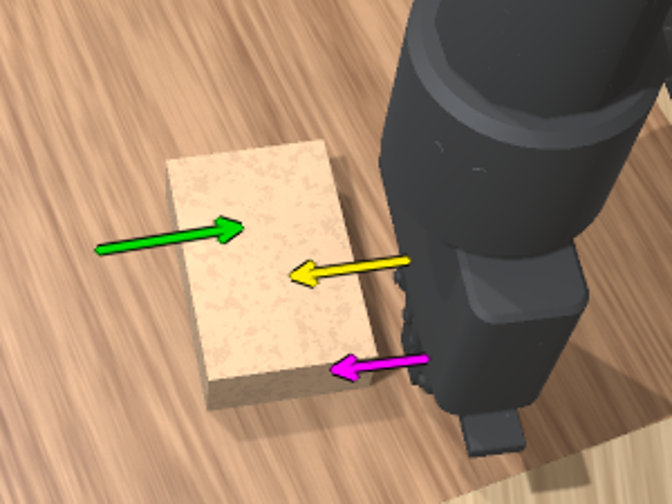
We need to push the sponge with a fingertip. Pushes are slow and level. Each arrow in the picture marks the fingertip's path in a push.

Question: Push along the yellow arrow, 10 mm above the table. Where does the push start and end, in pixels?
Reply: From [406, 260] to [294, 276]

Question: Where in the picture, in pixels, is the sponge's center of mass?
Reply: [266, 272]

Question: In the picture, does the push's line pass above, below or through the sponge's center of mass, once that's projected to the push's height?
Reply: Through it

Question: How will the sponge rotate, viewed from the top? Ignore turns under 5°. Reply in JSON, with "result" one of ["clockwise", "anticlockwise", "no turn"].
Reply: {"result": "no turn"}
